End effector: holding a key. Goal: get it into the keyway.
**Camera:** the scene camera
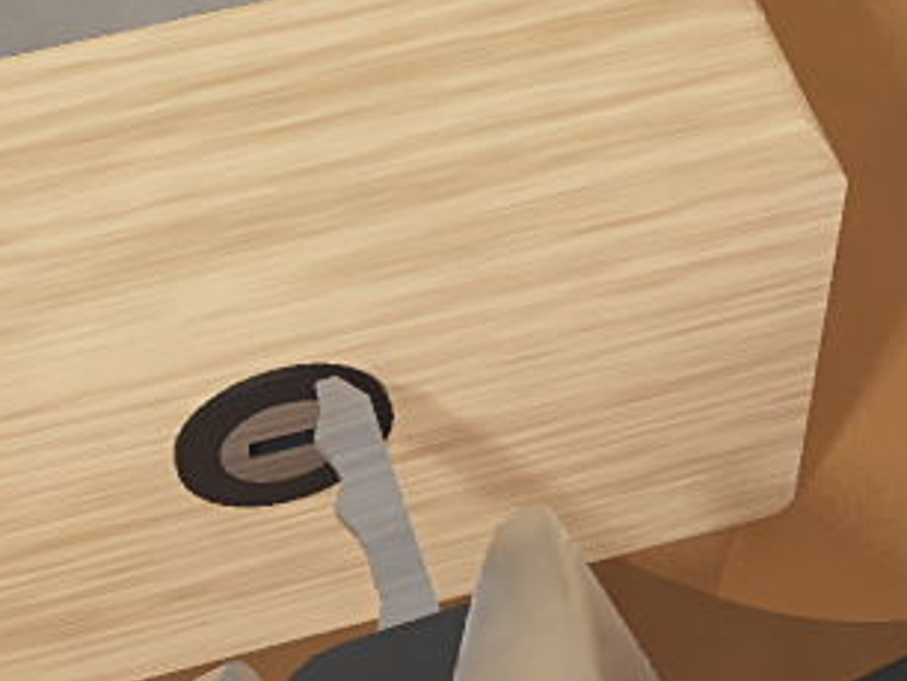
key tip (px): (327, 385)
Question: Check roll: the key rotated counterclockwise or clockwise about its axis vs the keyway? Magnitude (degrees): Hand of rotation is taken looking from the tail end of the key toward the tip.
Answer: counterclockwise, 6°
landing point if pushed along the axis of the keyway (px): (320, 365)
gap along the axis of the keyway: 2.2 mm
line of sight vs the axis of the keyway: 57°
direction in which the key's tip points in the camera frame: [-0.27, -0.71, 0.65]
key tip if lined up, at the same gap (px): (291, 461)
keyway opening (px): (285, 441)
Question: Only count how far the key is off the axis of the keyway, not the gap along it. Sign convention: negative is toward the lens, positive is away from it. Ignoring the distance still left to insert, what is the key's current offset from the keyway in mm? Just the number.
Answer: -10.3
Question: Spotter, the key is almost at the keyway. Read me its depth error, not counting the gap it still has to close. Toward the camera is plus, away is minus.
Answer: +10.3 mm
